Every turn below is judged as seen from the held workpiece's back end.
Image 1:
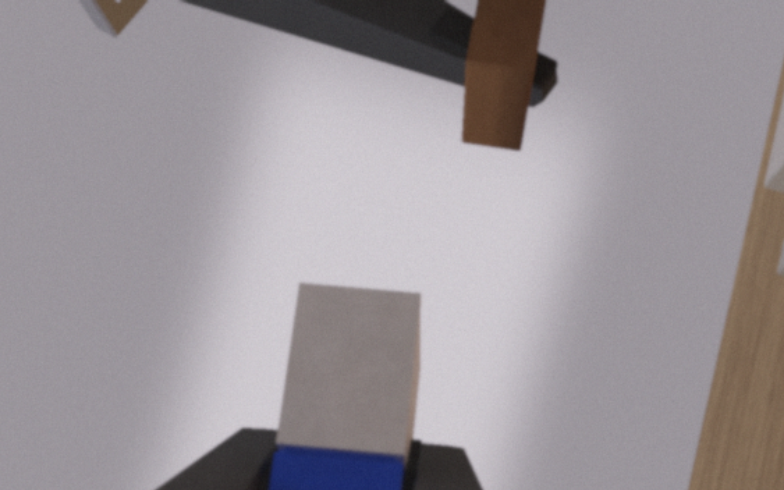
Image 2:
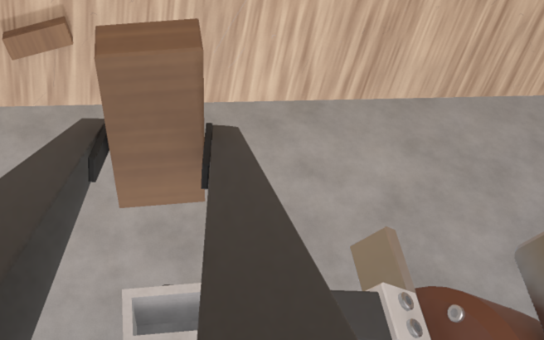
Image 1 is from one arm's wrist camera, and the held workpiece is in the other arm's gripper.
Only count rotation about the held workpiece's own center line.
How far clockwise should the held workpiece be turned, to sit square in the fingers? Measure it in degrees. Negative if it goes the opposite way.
9
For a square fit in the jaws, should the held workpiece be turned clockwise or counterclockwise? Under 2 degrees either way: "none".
clockwise
